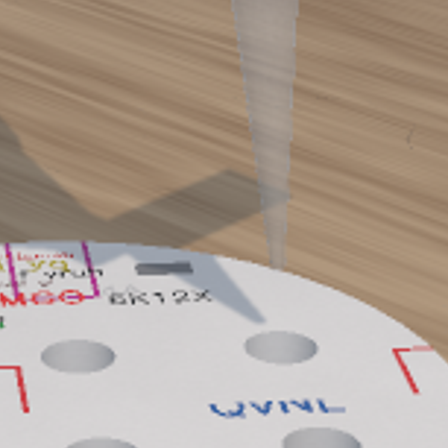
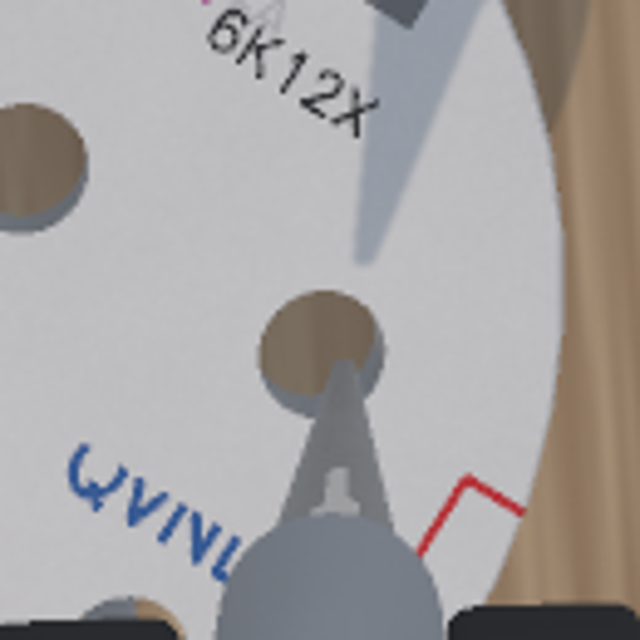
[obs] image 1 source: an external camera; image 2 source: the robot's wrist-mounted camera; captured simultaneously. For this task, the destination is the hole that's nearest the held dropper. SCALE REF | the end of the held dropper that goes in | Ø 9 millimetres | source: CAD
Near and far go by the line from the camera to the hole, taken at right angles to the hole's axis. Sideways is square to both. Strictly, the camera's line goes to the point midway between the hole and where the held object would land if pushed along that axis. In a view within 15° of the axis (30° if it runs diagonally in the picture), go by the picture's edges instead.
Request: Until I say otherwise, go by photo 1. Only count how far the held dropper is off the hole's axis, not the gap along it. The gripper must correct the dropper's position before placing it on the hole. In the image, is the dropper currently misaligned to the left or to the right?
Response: To the left
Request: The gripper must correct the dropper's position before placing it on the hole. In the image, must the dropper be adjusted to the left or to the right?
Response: To the right
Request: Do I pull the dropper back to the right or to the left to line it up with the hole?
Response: right
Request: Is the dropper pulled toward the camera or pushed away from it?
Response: pushed
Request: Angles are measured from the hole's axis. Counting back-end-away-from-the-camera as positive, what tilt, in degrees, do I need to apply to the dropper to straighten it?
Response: 7 degrees
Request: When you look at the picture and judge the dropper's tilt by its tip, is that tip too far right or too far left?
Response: The tip is too far right.
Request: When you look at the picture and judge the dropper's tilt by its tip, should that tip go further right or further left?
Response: The tip should go further left.
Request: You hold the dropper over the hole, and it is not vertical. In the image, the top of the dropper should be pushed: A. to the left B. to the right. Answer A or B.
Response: B
